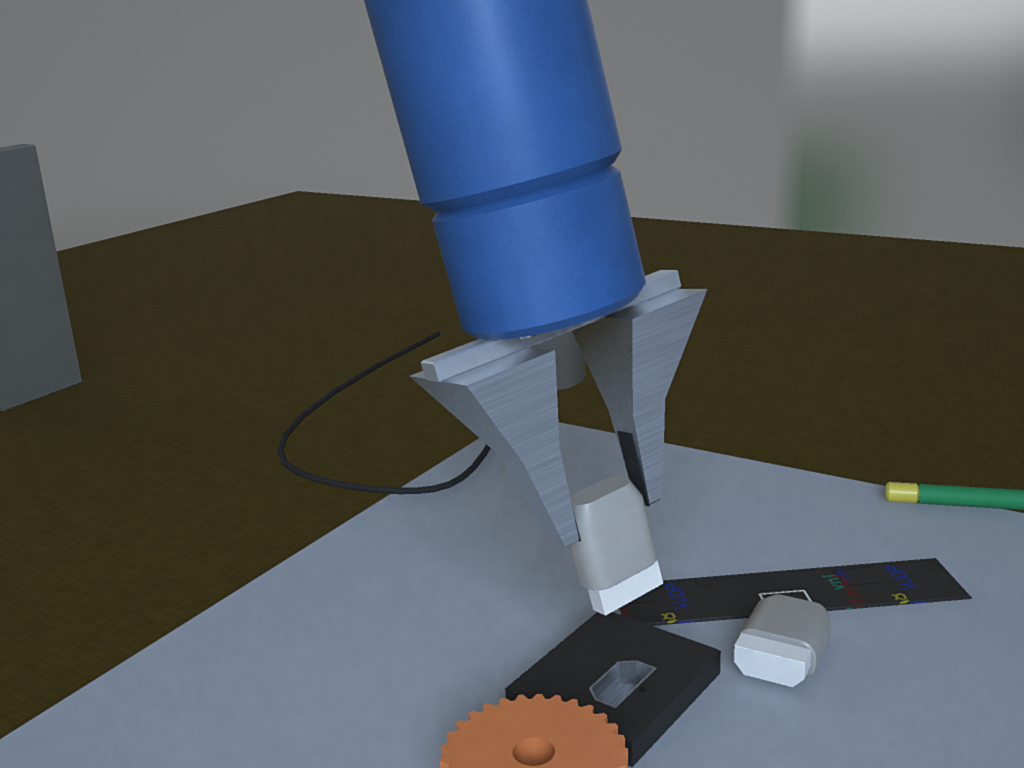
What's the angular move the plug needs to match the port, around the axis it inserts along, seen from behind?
20 degrees counterclockwise
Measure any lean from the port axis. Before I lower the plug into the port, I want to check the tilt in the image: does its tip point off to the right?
Yes
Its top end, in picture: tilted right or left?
left
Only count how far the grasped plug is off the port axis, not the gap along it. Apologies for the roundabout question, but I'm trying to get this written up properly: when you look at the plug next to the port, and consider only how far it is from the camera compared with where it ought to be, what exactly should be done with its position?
Move it closer to the camera
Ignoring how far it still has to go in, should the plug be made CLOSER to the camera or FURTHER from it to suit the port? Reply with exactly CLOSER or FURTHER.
CLOSER
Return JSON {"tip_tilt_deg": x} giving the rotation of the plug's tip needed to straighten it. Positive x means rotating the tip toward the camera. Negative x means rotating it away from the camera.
{"tip_tilt_deg": -5}
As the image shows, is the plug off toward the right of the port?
Yes
